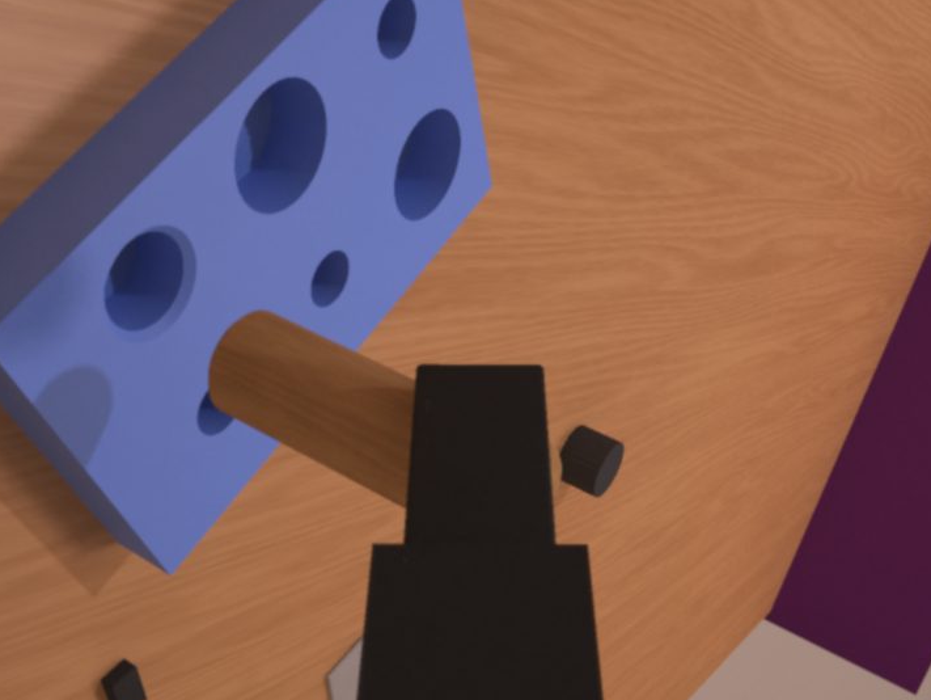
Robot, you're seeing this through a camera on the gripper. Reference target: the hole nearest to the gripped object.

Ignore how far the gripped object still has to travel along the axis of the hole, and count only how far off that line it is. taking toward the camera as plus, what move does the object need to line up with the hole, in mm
-4.2 mm
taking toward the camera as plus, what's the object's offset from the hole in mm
+4.2 mm
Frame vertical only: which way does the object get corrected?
Toward the top
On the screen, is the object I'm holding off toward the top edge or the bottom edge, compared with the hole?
bottom
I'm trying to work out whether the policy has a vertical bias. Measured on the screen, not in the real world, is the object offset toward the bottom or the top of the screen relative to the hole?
Bottom
